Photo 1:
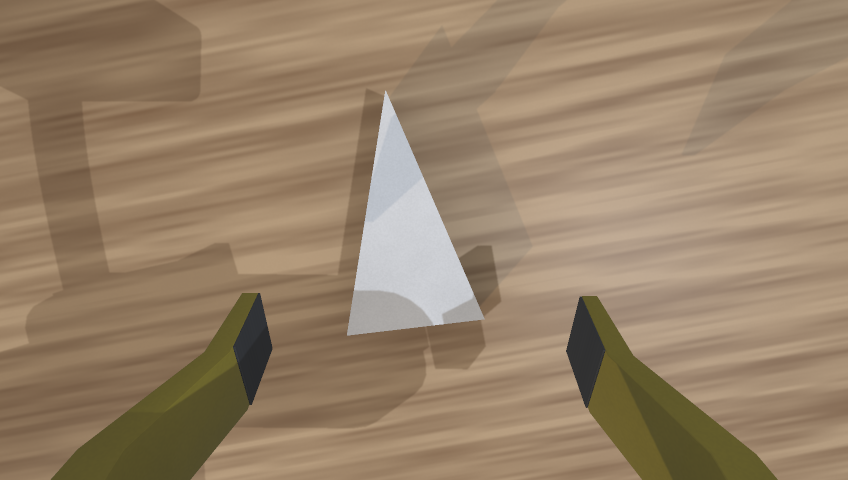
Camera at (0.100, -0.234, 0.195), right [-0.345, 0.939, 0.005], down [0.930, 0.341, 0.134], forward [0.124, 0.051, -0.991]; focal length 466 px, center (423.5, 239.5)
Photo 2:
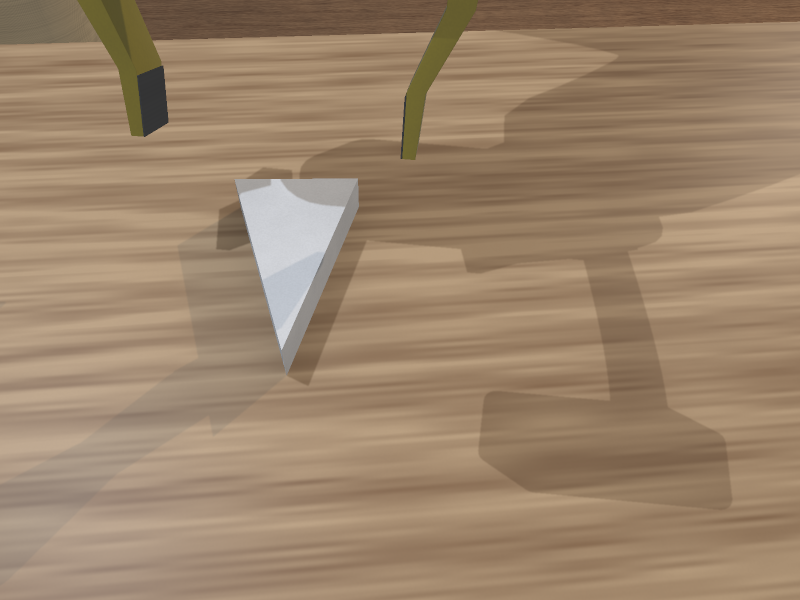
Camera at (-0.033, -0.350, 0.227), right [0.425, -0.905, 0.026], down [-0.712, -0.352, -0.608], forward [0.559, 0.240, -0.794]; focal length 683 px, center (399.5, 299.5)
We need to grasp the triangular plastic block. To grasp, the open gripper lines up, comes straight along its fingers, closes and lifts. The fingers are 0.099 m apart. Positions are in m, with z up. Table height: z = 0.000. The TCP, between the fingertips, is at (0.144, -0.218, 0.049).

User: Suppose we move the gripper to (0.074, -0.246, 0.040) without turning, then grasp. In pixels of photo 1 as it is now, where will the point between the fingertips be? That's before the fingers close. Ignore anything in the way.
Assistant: (413, 87)

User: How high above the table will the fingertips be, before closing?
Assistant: 0.040 m

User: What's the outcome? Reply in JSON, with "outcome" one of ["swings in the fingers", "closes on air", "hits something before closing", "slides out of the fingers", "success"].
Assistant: {"outcome": "closes on air"}

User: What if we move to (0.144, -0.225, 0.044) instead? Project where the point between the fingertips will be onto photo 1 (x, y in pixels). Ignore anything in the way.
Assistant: (402, 312)

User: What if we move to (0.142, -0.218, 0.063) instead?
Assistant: (422, 332)

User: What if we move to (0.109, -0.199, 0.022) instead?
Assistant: (500, 233)
